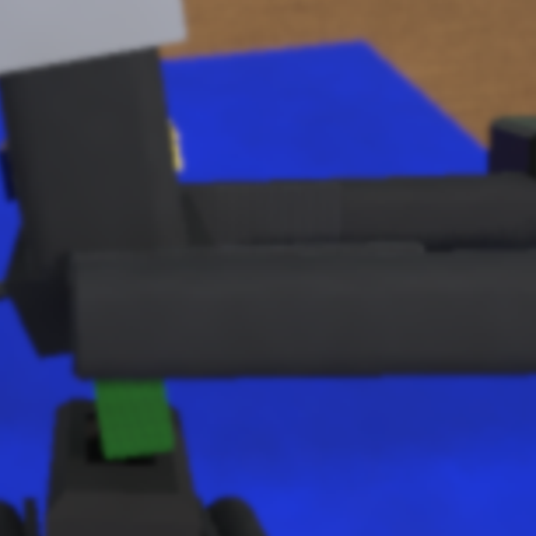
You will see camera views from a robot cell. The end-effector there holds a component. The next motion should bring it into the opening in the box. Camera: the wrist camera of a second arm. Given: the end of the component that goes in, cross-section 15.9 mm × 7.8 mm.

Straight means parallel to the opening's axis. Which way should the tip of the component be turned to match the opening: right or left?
Left

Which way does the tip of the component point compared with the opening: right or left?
Right

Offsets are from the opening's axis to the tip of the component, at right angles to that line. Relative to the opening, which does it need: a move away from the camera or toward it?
away

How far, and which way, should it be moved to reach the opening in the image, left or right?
2.2 mm left
